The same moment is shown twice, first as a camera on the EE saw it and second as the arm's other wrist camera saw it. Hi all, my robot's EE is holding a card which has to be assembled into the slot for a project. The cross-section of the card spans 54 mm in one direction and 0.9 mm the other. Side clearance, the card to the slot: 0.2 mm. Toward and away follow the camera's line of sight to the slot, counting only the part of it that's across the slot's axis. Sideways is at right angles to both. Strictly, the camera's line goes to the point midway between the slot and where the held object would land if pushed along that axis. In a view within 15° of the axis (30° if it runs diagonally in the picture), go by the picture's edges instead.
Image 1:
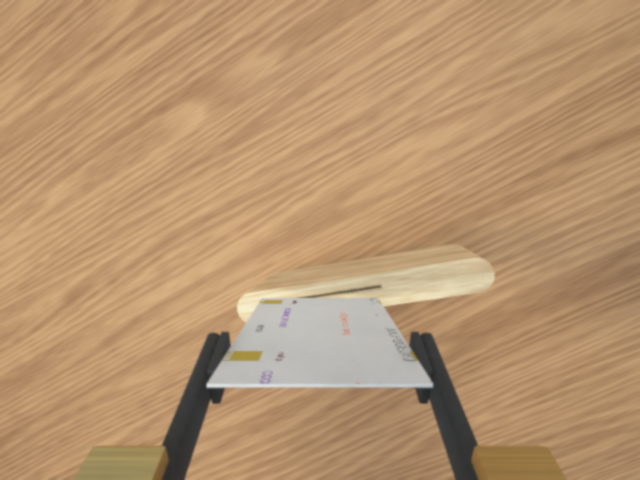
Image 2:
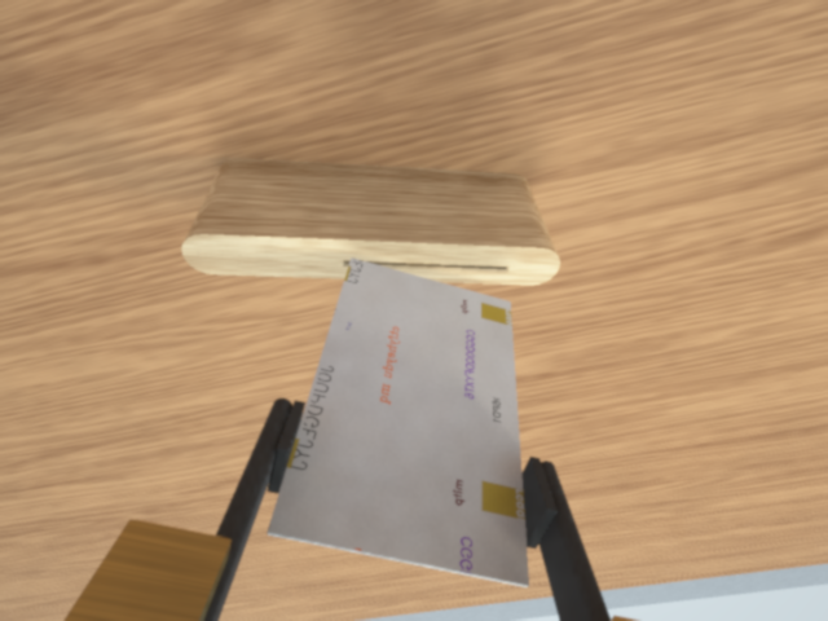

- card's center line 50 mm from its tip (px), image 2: [418, 409]
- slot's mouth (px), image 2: [427, 266]
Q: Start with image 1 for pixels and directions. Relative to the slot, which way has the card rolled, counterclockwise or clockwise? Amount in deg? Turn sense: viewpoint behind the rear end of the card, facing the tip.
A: clockwise, 11°
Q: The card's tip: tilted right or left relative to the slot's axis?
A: left
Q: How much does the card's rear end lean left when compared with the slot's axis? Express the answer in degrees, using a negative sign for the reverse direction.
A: -6
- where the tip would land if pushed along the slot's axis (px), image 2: [430, 267]
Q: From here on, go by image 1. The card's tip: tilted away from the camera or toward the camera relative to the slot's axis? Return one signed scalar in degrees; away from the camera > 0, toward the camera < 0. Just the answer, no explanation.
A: +5
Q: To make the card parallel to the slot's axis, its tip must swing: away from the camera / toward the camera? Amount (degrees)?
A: toward, 5°
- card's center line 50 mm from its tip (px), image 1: [319, 335]
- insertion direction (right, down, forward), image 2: [-0.05, -0.70, 0.71]
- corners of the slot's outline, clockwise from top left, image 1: [272, 301], [378, 285], [378, 288], [273, 304]
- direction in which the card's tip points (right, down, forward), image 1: [0.00, -0.09, 1.00]
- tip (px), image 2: [432, 280]
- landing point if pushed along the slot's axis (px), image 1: [321, 294]
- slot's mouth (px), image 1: [324, 295]
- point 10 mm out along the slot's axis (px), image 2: [429, 286]
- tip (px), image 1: [319, 298]
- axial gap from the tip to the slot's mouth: 6.7 mm
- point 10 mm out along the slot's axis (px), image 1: [321, 300]
